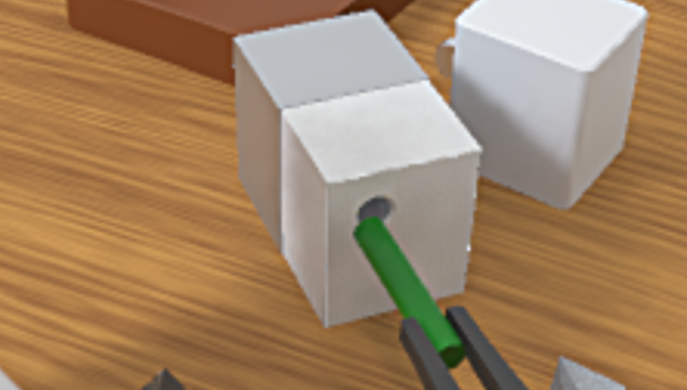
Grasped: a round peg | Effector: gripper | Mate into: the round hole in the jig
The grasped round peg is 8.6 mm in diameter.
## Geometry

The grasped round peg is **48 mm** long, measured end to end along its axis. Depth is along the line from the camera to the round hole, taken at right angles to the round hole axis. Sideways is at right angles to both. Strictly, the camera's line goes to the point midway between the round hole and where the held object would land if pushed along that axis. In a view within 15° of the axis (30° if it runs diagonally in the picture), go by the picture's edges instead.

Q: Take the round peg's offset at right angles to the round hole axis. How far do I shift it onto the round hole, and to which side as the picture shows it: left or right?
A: 4 mm to the right
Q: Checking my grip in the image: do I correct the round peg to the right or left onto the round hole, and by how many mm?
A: Right, 4 mm
